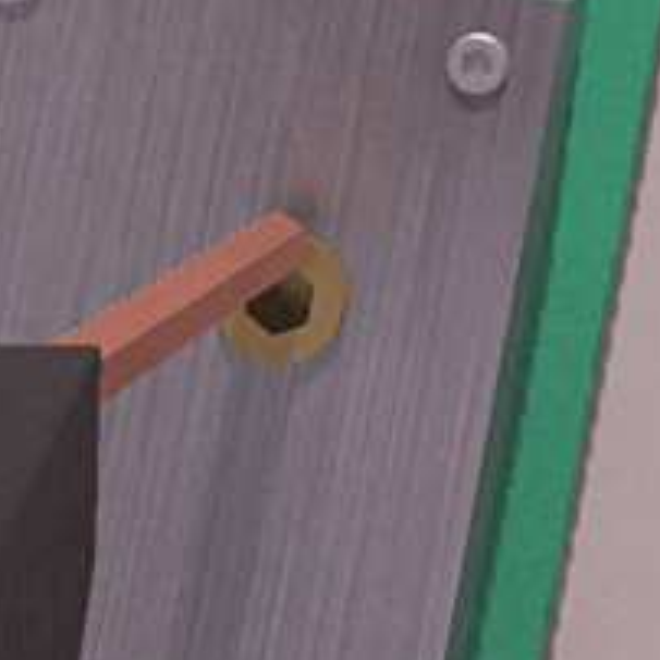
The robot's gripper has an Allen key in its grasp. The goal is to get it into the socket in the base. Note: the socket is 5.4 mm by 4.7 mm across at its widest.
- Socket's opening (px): (279, 299)
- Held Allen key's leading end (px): (277, 243)
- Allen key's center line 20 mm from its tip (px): (181, 305)
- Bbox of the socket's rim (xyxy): [244, 263, 314, 335]
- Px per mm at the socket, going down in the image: 13.9
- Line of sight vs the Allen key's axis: 20°
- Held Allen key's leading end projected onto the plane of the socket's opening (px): (283, 238)
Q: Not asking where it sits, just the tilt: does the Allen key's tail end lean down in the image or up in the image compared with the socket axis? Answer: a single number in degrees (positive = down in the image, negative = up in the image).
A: 0
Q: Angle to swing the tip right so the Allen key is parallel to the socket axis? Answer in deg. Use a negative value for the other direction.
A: -5
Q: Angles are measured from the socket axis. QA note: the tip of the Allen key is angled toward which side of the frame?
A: Right
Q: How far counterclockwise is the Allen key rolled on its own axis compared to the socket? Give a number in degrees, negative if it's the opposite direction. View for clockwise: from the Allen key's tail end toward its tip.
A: 9
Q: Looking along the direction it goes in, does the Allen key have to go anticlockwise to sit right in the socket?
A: No
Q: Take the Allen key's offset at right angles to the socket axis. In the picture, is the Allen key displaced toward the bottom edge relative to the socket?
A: No
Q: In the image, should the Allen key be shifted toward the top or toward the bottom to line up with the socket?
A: Toward the bottom
